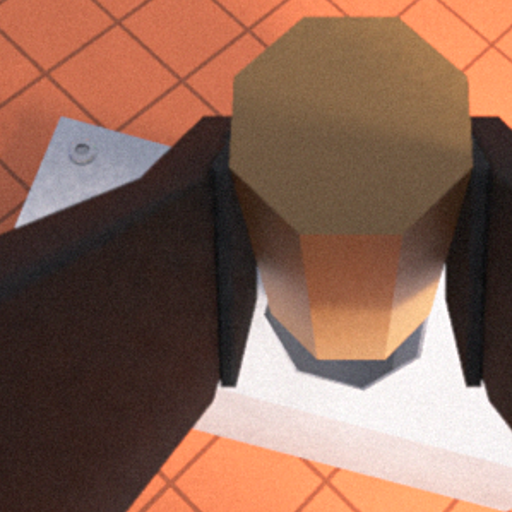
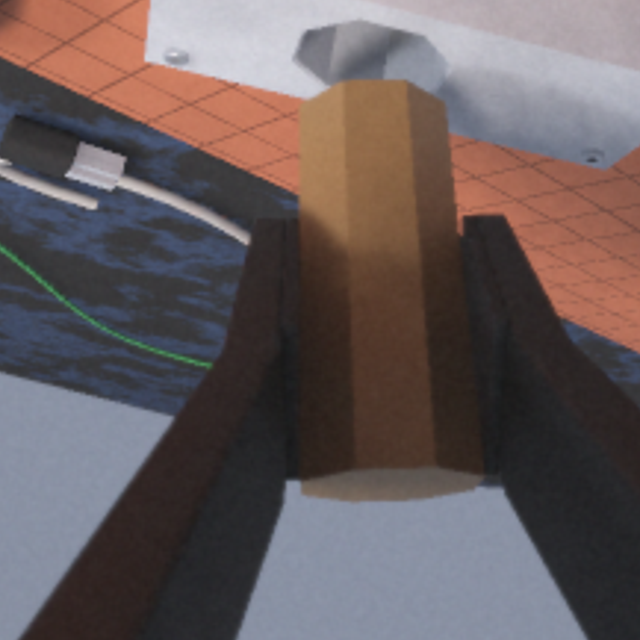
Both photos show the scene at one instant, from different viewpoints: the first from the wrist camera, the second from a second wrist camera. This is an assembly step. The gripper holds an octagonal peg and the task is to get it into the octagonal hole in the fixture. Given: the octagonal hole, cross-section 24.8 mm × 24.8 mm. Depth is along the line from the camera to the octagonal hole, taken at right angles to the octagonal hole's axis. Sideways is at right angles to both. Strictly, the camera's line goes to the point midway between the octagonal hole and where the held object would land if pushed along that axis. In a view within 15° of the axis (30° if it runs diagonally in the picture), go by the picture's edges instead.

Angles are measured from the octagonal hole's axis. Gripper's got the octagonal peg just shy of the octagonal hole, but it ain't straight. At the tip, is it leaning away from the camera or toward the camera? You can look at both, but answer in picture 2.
Away

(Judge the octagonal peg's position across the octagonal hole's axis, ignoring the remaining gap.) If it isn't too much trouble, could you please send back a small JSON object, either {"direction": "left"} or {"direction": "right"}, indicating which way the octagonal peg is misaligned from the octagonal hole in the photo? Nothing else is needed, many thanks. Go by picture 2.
{"direction": "right"}

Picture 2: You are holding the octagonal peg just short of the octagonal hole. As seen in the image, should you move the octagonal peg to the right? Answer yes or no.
No

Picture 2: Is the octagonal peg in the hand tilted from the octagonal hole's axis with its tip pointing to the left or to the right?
Left

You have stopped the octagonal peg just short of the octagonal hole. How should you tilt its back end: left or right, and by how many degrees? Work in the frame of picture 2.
Left, 10°

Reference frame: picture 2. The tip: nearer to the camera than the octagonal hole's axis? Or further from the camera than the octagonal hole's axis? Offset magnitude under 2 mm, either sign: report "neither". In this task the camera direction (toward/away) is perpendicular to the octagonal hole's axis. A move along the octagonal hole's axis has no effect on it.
neither

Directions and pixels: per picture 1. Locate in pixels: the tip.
(351, 281)

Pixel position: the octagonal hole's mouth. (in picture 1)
(348, 304)

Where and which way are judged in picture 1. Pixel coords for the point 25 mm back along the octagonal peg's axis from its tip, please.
(351, 225)

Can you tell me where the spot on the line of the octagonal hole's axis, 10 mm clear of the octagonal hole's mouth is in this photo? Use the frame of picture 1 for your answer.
(359, 281)

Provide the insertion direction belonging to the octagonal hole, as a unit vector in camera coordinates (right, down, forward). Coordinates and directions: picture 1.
[-0.17, 0.43, 0.89]

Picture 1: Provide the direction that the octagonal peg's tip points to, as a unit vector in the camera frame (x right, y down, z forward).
[0.00, 0.35, 0.94]

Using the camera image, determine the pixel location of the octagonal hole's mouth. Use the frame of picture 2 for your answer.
(371, 64)

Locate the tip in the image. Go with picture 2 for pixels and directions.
(371, 119)

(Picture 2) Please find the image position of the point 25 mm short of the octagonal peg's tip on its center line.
(378, 262)

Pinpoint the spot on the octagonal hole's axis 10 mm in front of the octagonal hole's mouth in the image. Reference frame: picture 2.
(363, 116)

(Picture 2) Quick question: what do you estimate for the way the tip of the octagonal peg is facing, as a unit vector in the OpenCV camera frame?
[-0.03, -0.84, 0.54]

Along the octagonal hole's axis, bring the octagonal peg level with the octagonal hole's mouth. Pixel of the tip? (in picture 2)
(379, 64)

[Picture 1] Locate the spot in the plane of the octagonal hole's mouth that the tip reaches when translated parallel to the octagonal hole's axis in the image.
(339, 305)
